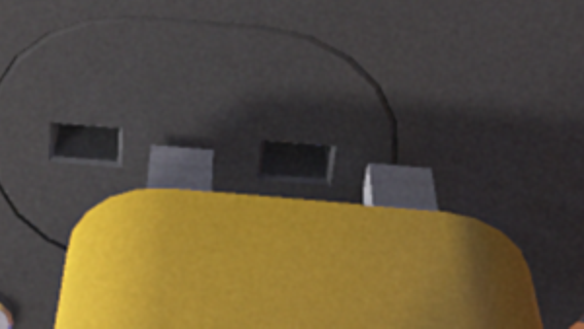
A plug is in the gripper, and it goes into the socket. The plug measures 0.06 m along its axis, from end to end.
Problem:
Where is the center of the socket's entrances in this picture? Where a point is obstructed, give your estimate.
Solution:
[190, 153]
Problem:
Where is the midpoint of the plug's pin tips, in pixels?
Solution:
[288, 168]
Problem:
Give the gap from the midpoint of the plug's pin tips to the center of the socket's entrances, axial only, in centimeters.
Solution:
0.2
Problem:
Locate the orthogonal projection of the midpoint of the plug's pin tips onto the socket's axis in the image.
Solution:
[189, 166]
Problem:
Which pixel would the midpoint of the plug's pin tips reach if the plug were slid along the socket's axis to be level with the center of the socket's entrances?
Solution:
[288, 155]
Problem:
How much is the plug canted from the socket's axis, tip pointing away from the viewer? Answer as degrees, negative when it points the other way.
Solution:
-1
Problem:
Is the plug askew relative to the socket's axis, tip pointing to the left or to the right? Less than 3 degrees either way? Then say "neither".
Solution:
neither
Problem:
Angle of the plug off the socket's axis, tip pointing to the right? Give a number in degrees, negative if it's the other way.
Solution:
0
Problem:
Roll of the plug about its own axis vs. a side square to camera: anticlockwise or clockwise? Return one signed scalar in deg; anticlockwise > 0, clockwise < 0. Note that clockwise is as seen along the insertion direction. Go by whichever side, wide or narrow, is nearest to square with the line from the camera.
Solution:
-6
